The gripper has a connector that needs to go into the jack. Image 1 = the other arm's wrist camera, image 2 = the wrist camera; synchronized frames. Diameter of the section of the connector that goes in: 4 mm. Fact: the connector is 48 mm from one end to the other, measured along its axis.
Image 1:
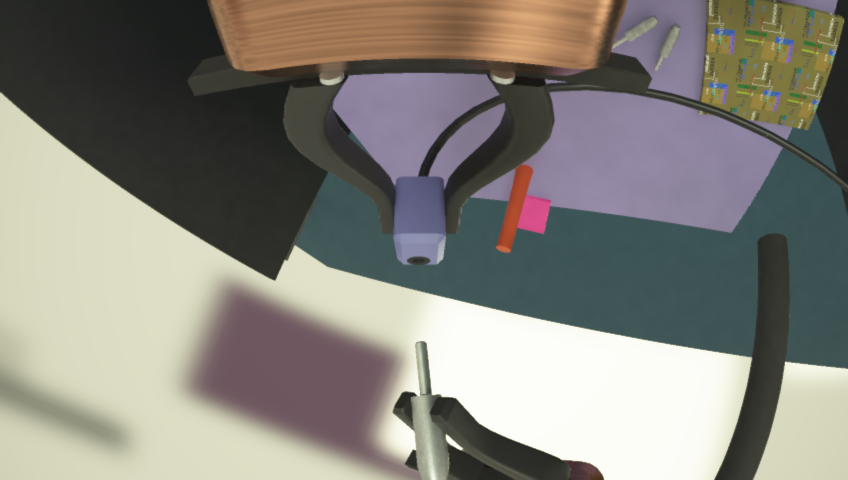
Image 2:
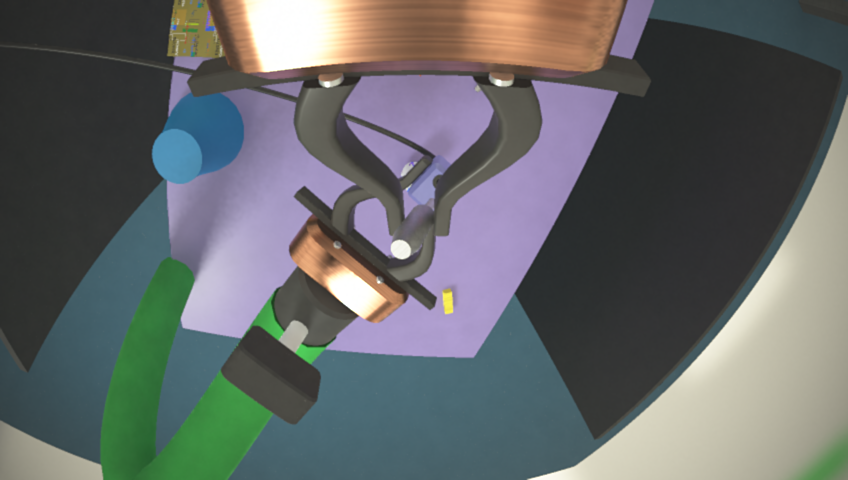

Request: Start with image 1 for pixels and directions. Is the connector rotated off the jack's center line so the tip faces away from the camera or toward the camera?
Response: away

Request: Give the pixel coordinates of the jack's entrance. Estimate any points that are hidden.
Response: (418, 260)

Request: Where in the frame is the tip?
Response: (420, 342)

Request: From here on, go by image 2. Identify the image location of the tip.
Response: (432, 201)

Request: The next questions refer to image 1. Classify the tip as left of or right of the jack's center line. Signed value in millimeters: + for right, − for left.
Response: 0.8

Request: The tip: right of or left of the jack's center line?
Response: right

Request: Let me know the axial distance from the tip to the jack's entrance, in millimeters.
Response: 29.4 mm

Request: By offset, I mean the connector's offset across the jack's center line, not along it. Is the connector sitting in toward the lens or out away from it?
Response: in

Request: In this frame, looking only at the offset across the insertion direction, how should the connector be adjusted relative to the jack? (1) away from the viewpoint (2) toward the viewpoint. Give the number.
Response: 1

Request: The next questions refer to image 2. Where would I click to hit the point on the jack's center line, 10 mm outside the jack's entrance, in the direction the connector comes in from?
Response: (439, 187)

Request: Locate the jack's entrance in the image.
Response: (440, 182)

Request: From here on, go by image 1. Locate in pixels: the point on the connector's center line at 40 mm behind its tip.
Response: (433, 463)

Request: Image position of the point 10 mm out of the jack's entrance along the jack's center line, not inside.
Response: (418, 287)

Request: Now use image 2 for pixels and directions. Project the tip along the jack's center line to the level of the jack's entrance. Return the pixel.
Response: (436, 184)

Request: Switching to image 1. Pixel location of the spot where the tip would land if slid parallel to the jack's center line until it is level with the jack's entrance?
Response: (421, 258)

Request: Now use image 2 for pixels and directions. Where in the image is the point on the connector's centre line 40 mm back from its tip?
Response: (407, 239)

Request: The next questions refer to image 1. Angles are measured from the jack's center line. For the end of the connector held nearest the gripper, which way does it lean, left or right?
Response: right

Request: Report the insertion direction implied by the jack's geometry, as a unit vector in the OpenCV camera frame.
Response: [0.00, -0.91, 0.42]

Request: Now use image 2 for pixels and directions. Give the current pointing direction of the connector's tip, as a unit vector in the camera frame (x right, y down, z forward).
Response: [0.23, -0.40, 0.89]
